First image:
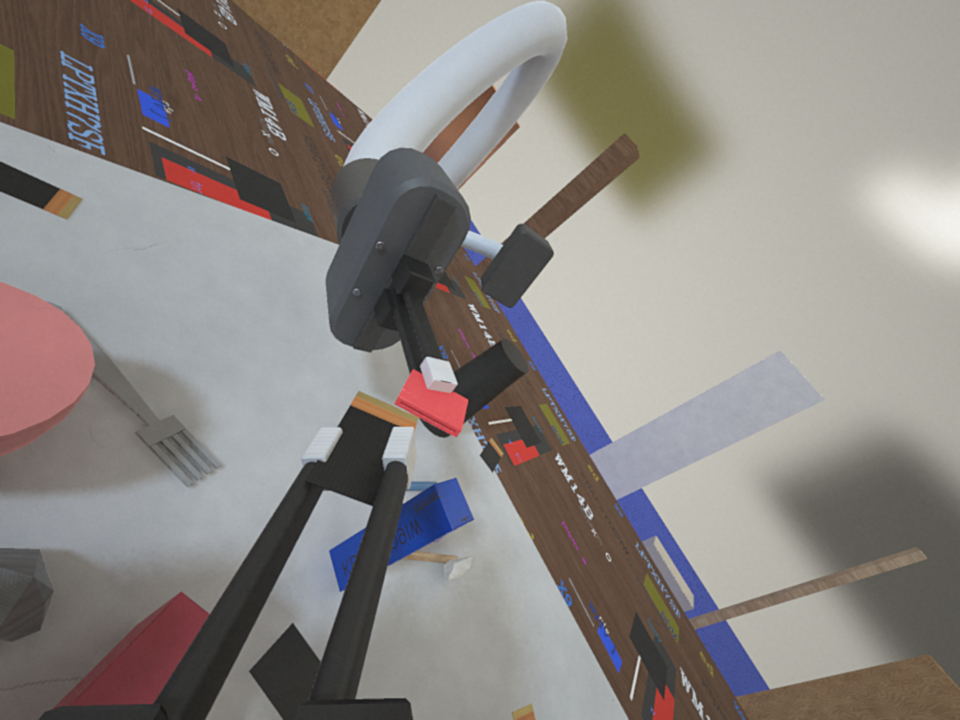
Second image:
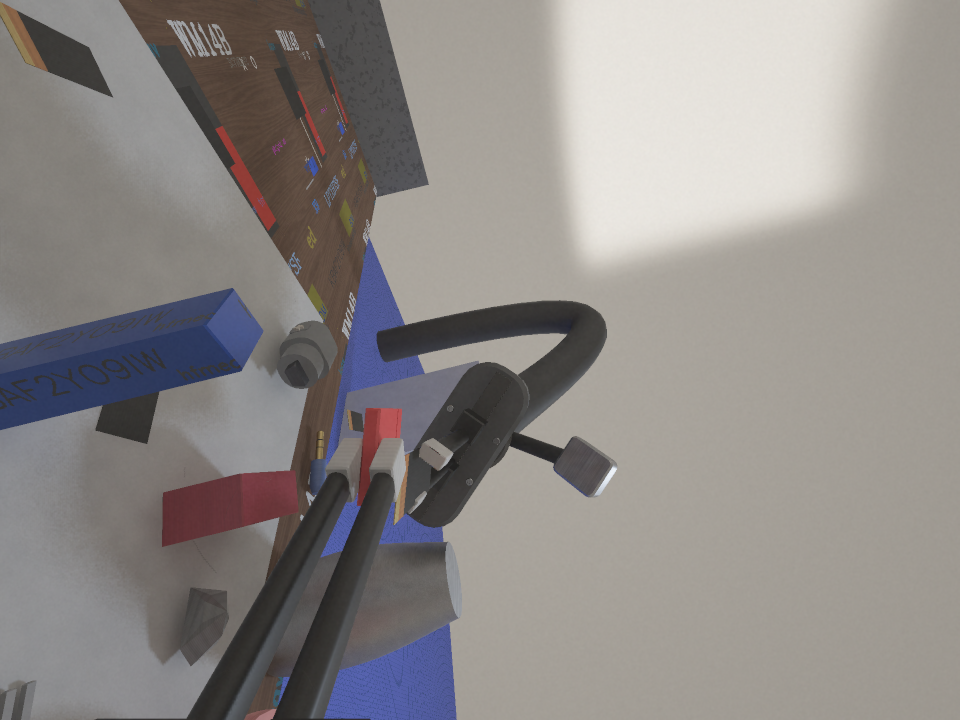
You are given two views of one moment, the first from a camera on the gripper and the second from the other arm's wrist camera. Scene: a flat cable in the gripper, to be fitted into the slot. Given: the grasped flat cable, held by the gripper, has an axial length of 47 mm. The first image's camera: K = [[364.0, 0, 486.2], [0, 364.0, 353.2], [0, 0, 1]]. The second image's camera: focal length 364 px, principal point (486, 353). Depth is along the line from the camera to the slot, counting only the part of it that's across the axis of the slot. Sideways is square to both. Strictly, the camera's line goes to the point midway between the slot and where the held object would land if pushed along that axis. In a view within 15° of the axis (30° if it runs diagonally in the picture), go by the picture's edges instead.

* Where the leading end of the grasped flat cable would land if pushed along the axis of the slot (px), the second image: (391, 494)
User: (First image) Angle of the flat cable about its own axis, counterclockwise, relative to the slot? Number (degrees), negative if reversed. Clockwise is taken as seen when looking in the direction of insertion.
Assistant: 2.5
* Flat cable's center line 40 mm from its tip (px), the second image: (427, 468)
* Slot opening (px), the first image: (428, 417)
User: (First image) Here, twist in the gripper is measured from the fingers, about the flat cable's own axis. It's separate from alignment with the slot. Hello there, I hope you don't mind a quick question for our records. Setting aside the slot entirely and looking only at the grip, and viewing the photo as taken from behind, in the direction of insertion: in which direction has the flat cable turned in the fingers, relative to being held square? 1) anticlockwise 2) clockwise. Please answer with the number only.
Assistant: 2
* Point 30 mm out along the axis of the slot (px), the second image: (413, 441)
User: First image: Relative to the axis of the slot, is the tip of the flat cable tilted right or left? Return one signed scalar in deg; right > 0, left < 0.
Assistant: -4.0
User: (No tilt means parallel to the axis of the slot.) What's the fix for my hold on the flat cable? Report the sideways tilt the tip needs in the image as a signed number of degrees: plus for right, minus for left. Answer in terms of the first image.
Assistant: 4.0°
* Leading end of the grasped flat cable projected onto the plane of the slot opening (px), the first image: (393, 396)
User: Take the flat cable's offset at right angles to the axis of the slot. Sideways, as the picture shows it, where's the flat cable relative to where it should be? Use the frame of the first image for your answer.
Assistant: Too far left
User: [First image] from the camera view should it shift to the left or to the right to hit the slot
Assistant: to the right
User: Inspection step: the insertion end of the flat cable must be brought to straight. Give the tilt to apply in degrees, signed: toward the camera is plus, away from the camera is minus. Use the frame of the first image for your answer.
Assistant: 3.3°
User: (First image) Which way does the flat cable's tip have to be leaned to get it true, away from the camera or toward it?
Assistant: Toward
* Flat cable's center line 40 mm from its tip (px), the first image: (358, 479)
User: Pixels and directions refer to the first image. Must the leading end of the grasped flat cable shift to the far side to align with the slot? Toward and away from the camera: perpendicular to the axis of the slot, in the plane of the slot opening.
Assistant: Yes
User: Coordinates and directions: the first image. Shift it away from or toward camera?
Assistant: Away
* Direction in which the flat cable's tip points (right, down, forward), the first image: [-0.02, -0.41, 0.91]
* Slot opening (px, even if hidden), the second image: (392, 448)
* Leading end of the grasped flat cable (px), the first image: (388, 404)
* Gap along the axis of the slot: 5.8 mm
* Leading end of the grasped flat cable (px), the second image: (396, 491)
